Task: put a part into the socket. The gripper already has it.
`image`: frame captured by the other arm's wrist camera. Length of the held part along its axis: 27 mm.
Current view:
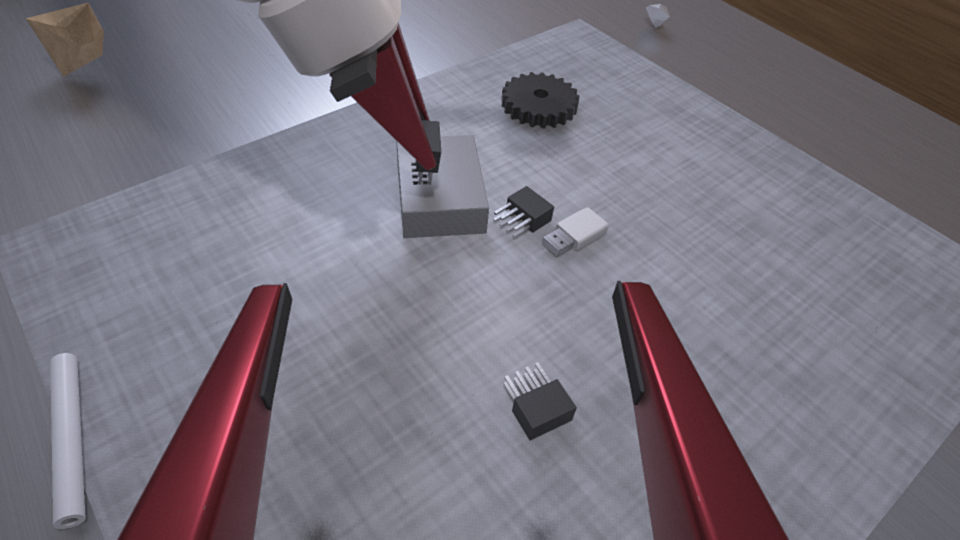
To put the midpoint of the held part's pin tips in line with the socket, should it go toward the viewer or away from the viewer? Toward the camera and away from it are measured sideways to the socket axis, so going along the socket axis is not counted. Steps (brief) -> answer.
Tip at (424, 172), socket at (419, 173)
Gap along the axis ≈ 5.0 mm
Pushed straight in, it lands at (424, 179)
Its miss has a component of 6.3 px toward the viewer
Scale that way ≈ 1.23 px/mm
Offset = 6.3 / 1.23 = 5.1 mm
Final answer: away
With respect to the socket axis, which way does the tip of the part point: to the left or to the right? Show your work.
Tip at (424, 172)
20 mm back along its center line: (427, 145)
If it were straight, that would be at (423, 142)
The difference has a component of 3.9 px to the right
At about 1.99 px/mm, that's 3.9 / 1.99 = 2.0 mm
Its rear end leans asin(2.0 / 20) = 6° that way, so its tip points to the left
Final answer: left
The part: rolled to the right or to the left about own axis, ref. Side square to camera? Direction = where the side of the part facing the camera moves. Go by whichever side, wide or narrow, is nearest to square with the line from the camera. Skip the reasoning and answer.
right
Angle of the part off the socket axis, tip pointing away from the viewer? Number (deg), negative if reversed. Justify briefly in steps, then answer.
If it were straight, the part would be seen about 49° from end-on
It's seen about 42° from end-on
Its rear end leans 49 - 42 = 7° toward the viewer, so its tip points away from the viewer
Final answer: 7
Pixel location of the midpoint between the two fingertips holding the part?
(430, 150)
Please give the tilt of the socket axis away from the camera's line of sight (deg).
49
